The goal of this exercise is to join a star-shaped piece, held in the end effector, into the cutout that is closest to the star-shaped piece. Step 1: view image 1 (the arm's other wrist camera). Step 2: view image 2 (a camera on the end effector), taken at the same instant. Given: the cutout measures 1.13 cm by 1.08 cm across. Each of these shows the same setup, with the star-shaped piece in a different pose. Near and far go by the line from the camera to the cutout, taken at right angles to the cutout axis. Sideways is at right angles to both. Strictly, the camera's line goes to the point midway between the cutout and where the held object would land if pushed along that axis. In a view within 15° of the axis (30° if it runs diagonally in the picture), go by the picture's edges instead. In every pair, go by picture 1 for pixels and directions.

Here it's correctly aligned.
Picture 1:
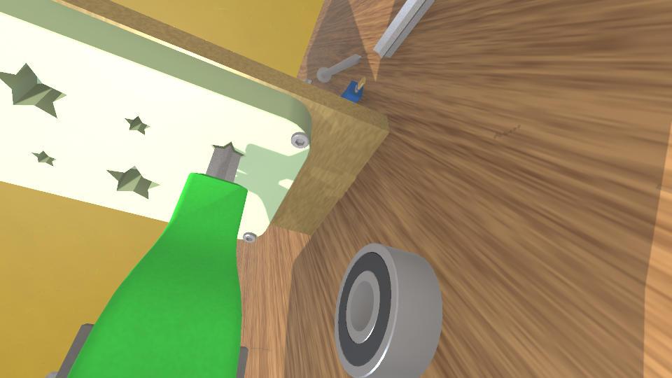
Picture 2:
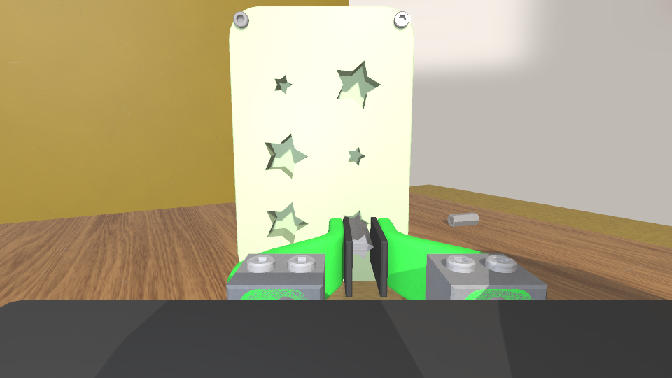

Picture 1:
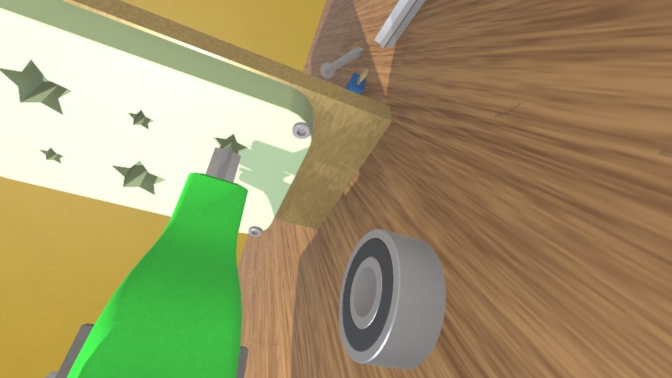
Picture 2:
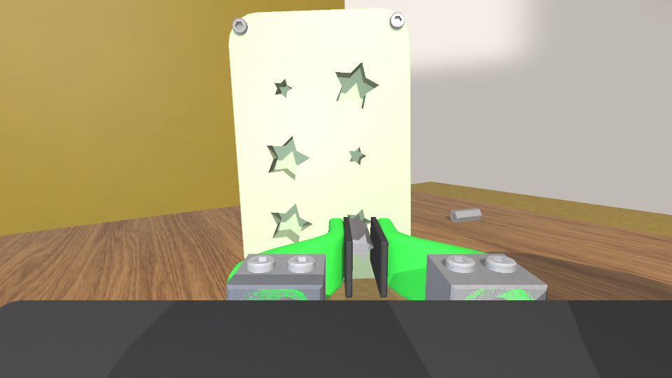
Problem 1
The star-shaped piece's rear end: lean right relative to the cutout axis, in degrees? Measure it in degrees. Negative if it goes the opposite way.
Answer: 0
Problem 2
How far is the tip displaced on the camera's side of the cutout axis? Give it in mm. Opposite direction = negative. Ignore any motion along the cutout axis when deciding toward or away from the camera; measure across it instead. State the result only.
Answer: -2
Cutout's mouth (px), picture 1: (230, 146)
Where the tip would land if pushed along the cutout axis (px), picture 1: (228, 149)
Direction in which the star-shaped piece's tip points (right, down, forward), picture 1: [0.00, -0.73, 0.68]

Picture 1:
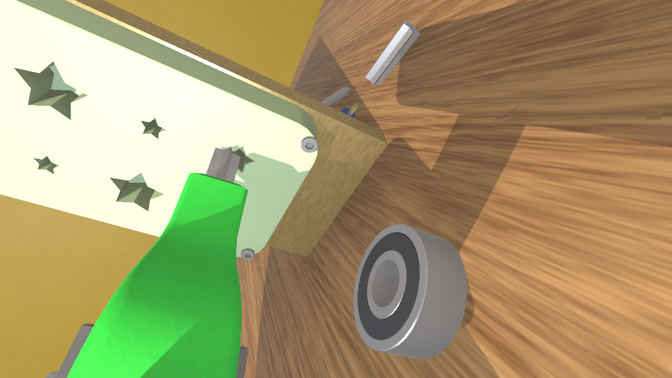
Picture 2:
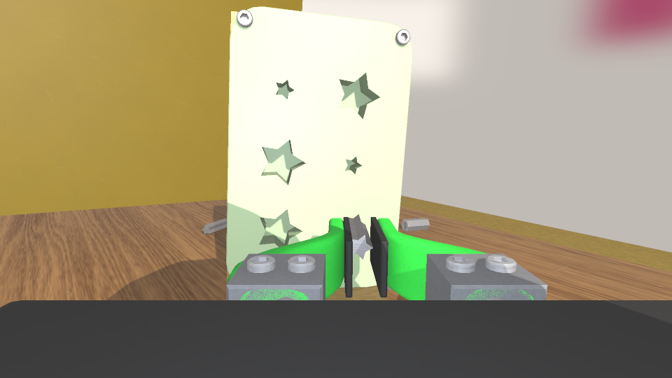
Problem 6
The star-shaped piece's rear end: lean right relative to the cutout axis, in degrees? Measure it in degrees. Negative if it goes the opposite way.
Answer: 0
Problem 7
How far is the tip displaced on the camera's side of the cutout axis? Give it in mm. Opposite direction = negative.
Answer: 2
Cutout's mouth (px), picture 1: (237, 159)
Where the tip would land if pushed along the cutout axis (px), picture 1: (228, 151)
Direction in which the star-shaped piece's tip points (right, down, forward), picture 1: [0.00, -0.73, 0.68]

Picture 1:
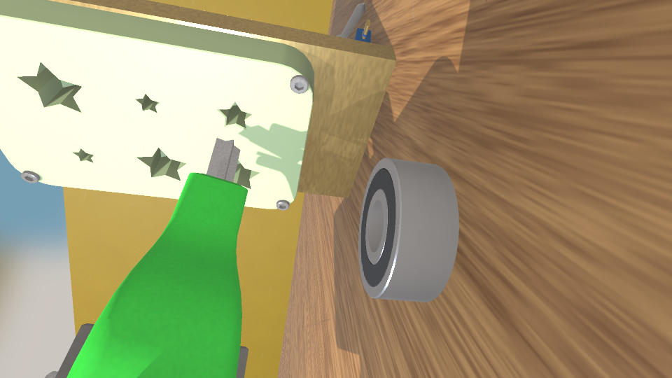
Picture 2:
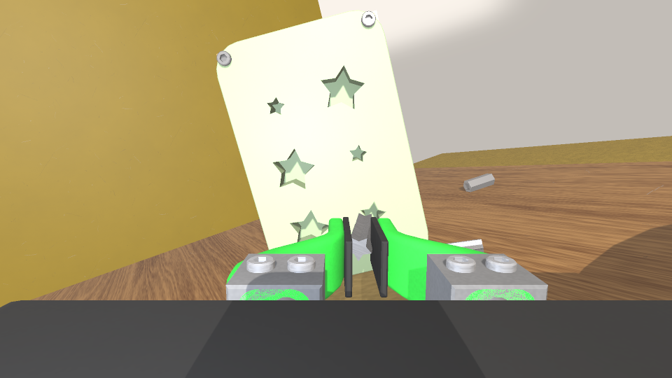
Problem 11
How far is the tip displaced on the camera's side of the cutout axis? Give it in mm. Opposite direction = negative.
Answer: -5
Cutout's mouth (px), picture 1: (235, 116)
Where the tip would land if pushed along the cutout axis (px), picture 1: (232, 126)
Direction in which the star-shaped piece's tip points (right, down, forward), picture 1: [0.02, -0.83, 0.55]

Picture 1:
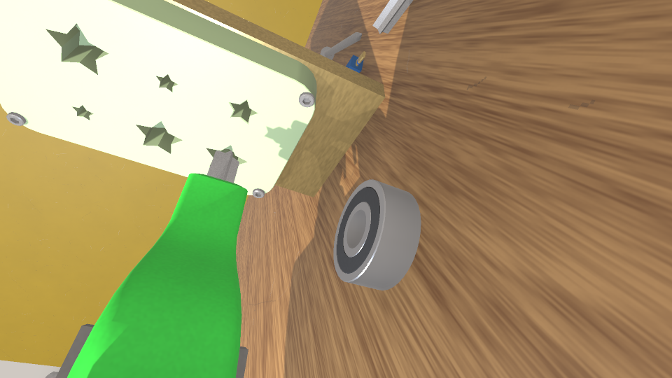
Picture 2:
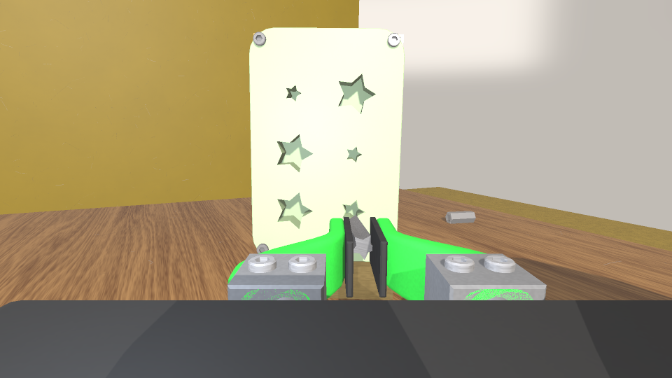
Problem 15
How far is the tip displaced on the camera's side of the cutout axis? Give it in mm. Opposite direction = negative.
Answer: -1
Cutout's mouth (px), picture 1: (242, 111)
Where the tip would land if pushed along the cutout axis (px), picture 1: (240, 114)
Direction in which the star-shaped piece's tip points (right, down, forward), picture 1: [-0.04, -0.66, 0.75]
